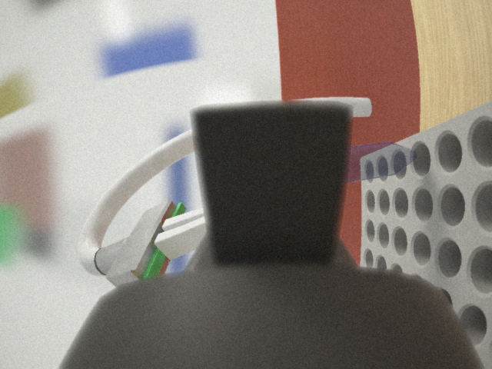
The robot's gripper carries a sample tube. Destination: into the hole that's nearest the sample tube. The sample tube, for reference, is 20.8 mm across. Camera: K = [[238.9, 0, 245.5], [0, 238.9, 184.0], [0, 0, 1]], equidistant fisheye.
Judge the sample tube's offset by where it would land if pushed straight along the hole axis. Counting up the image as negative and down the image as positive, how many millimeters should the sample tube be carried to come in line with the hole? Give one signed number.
+3.2 mm
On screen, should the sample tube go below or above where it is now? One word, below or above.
below
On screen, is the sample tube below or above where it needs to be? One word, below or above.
above
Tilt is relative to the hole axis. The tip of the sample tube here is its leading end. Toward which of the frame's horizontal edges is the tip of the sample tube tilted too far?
Toward the top edge
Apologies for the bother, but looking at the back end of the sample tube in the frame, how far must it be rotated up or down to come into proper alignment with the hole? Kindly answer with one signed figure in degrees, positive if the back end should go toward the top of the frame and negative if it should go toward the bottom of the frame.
+7°
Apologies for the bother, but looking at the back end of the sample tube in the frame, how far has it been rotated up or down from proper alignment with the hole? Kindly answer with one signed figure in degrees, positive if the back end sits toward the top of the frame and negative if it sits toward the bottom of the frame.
-7°
